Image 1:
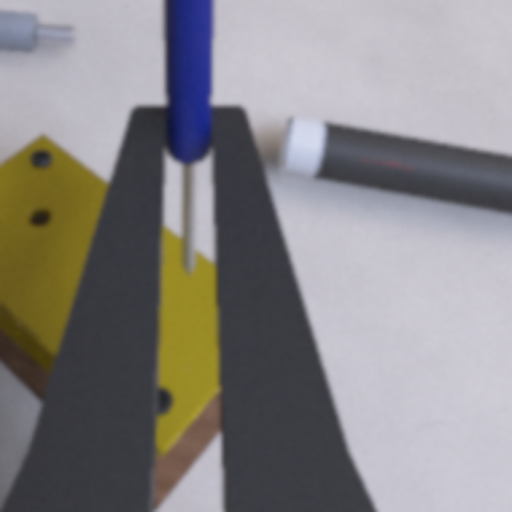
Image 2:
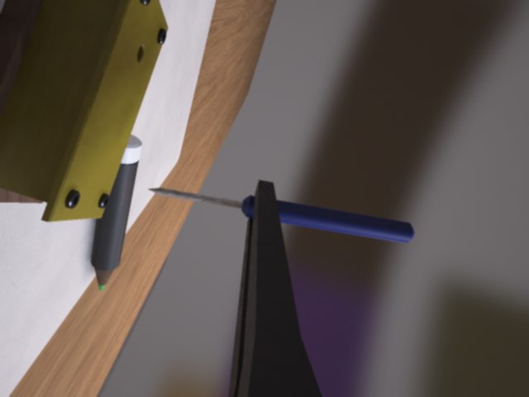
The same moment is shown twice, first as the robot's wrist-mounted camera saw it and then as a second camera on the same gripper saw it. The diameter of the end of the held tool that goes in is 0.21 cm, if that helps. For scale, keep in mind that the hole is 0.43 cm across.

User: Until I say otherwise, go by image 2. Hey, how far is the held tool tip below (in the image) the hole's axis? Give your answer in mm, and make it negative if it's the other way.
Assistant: 33

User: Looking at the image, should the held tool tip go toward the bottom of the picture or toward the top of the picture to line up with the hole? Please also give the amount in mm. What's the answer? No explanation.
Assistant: 33 mm up

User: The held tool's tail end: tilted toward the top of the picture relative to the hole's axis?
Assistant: yes

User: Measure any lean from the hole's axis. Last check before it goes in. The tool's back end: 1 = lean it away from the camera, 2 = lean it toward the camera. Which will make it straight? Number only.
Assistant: 2

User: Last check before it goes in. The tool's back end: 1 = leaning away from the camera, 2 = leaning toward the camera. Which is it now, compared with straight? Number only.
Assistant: 1
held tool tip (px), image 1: [188, 276]
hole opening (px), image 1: [39, 216]
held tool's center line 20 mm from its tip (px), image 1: [188, 186]
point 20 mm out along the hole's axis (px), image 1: [32, 147]
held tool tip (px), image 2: [148, 189]
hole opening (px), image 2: [140, 53]
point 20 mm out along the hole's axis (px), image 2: [213, 79]
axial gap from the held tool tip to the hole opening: 13 mm
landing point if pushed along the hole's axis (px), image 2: [102, 174]
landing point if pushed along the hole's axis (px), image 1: [182, 314]
